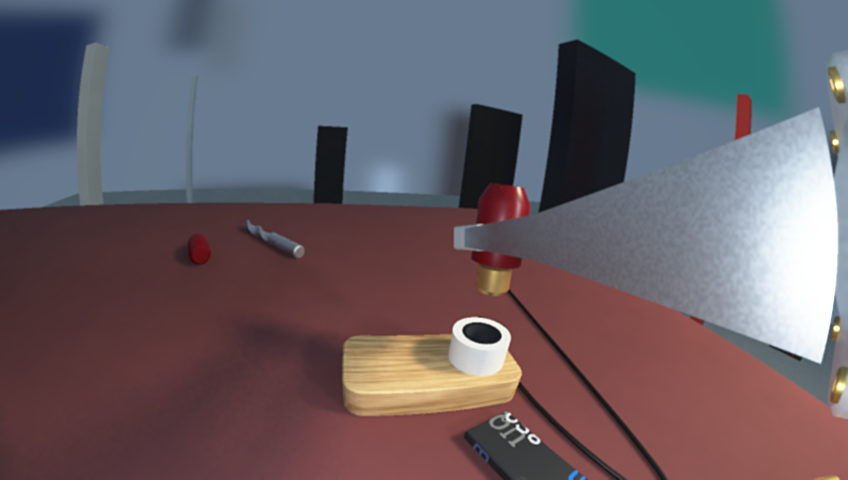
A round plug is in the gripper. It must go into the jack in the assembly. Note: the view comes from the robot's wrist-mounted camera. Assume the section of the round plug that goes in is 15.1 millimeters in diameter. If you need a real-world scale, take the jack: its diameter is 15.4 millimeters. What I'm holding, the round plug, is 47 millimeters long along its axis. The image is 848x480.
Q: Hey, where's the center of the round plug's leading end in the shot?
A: (490, 291)
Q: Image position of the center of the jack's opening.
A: (482, 332)
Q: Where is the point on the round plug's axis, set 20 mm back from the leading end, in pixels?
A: (498, 247)
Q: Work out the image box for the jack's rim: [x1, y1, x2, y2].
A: [466, 324, 498, 342]
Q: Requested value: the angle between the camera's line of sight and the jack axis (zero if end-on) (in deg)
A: 58
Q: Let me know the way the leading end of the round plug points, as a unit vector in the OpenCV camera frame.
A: [-0.11, 0.98, 0.19]
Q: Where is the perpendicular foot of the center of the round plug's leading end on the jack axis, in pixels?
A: (491, 292)
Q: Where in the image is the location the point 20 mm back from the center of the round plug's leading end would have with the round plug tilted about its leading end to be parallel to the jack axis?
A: (499, 248)
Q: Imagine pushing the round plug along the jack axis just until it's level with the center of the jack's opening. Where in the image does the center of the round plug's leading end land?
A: (482, 331)
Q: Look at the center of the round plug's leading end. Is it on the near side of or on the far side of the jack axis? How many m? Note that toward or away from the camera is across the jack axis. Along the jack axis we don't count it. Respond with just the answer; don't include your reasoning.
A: 0.0015 m to the far side
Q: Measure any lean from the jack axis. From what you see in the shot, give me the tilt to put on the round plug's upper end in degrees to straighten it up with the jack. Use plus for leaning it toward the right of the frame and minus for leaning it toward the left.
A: 2°
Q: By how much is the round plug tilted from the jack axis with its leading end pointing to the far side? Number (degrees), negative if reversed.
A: -5
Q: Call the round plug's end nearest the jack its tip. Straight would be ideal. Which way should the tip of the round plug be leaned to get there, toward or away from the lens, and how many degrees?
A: Away from the lens, 5°
